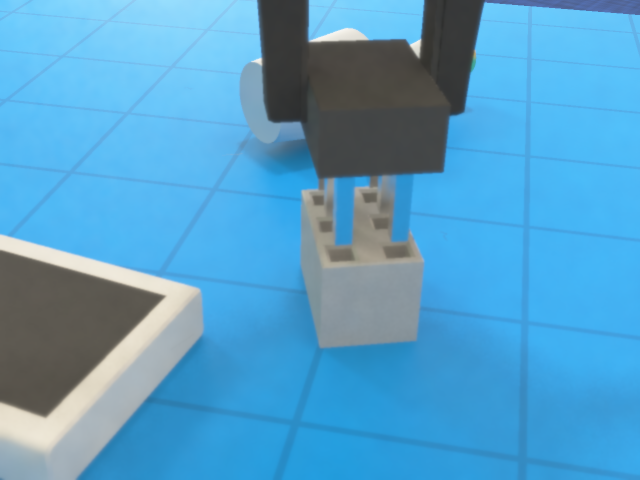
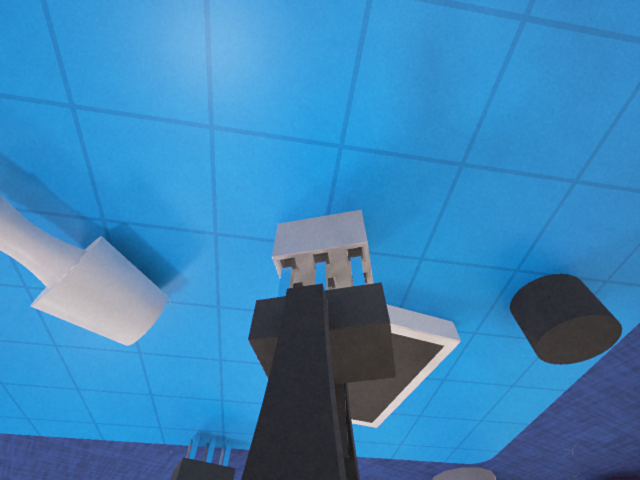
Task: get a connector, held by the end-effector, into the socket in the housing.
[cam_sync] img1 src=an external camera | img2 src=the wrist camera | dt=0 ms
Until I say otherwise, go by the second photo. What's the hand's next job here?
It's lined up and straight, so slide it straight in.
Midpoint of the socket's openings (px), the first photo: [359, 222]
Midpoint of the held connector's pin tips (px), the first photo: [359, 210]
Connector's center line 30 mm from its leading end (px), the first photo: [366, 83]
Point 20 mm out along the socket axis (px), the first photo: [363, 141]
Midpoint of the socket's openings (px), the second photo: [324, 273]
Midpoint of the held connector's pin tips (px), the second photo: [324, 278]
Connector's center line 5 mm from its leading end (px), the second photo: [325, 288]
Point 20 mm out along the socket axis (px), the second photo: [325, 315]
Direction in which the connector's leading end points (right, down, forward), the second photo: [0.00, -0.59, 0.81]
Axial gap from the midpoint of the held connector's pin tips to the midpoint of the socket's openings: 0.3 cm
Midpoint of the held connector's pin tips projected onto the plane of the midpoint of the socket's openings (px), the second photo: [324, 273]
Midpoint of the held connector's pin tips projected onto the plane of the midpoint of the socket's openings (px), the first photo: [359, 222]
